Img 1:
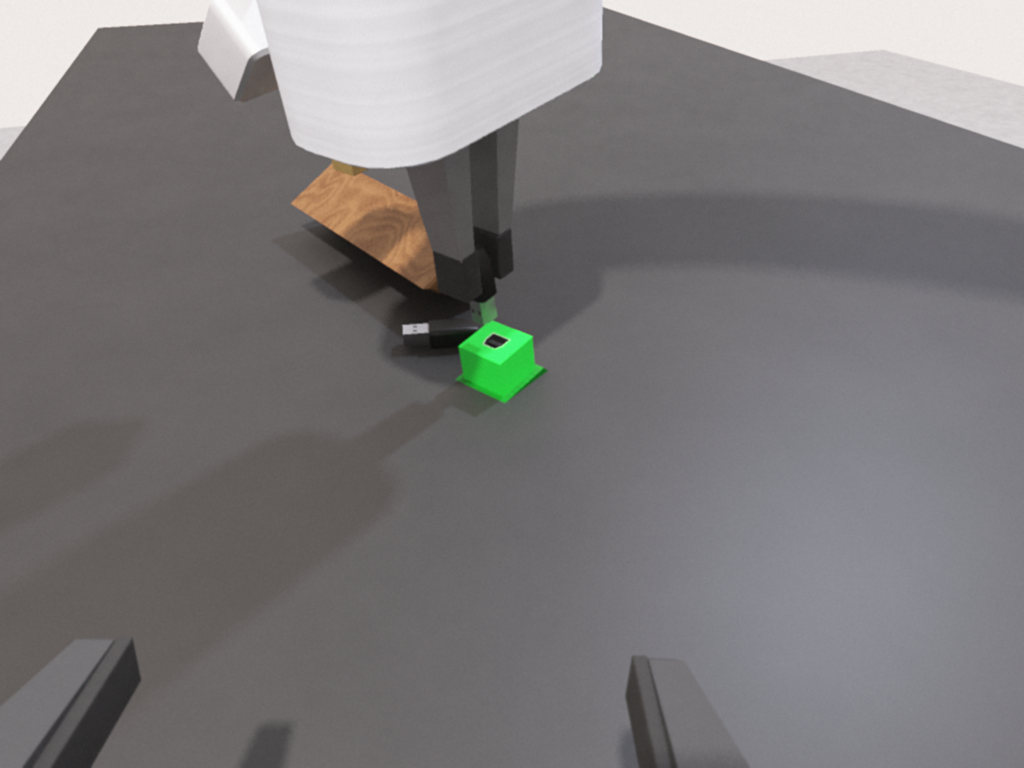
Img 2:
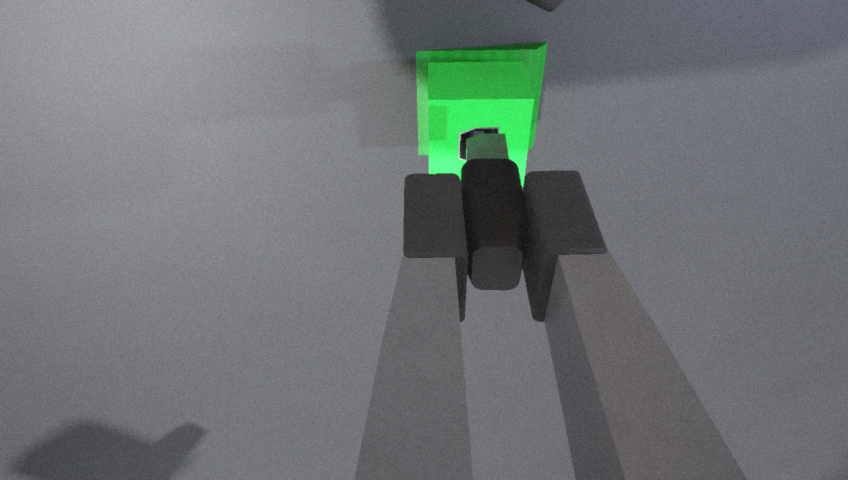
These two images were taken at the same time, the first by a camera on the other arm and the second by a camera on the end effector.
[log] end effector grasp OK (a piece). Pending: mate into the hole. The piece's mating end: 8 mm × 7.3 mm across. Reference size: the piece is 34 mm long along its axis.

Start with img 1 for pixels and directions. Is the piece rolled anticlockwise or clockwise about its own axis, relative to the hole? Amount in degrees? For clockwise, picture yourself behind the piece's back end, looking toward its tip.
0 degrees
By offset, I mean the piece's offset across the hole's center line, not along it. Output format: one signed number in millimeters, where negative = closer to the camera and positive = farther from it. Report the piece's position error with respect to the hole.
3.7
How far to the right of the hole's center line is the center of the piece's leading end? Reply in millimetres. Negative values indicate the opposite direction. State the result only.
-3.3
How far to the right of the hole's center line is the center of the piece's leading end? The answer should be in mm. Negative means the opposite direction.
-3.3
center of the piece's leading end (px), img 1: [484, 318]
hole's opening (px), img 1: [495, 341]
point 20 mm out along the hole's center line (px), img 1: [490, 301]
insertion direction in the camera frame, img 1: [0.09, 0.75, 0.65]
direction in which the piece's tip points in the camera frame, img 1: [0.13, 0.75, 0.65]
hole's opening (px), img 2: [478, 146]
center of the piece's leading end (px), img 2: [484, 150]
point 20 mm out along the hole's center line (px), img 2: [485, 204]
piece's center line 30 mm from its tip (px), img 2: [494, 252]
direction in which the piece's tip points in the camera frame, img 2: [0.03, -0.65, 0.76]
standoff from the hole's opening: 9.3 mm
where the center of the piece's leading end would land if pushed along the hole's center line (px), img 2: [481, 125]
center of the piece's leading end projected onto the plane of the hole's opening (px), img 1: [486, 337]
